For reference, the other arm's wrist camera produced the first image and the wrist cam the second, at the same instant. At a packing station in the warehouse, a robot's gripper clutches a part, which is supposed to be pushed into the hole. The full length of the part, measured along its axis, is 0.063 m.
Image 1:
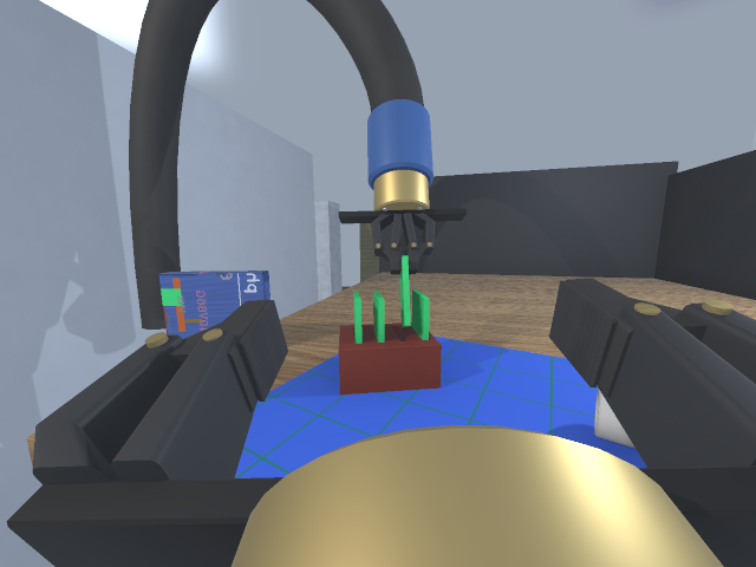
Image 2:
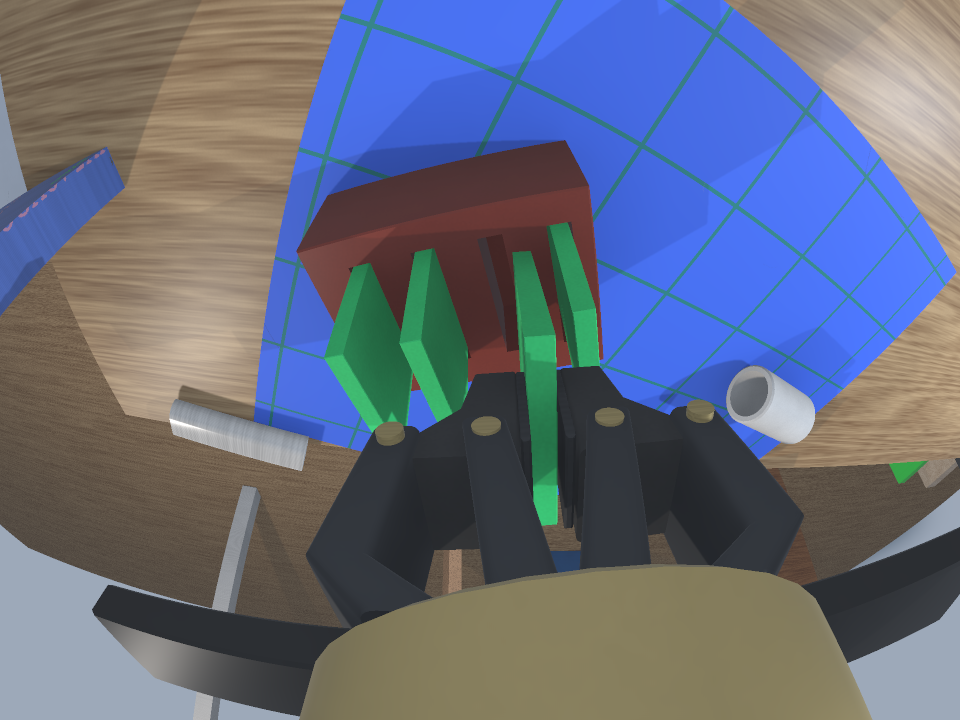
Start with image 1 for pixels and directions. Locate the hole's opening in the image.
(399, 333)
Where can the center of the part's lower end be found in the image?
(405, 326)
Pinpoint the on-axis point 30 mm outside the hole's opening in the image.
(399, 302)
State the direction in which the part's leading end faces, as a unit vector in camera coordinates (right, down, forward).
[0.02, 0.98, -0.18]
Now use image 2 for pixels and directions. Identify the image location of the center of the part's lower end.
(525, 321)
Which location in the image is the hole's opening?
(504, 298)
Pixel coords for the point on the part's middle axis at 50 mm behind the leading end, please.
(538, 407)
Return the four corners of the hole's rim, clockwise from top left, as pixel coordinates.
(477, 238), (502, 234), (527, 348), (507, 351)
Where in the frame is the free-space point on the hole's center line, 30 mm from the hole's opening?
(510, 367)
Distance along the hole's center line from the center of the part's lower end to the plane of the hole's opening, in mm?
7.5 mm
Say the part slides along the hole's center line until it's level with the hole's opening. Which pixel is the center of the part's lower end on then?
(523, 306)
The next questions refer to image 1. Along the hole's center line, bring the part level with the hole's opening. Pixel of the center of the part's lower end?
(405, 334)
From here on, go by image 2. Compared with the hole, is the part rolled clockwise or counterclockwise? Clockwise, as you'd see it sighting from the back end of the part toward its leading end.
clockwise
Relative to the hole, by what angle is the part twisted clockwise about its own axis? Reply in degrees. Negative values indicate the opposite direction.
7
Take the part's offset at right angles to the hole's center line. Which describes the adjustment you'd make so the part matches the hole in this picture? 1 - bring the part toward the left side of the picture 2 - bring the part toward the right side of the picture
1
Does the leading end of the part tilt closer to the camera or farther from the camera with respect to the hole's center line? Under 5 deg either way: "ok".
farther
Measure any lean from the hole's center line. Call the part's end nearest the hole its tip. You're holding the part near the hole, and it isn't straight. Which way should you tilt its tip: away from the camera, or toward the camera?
toward
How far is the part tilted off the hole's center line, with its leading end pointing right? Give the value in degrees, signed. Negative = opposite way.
0
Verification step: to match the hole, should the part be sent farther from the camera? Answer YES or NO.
NO
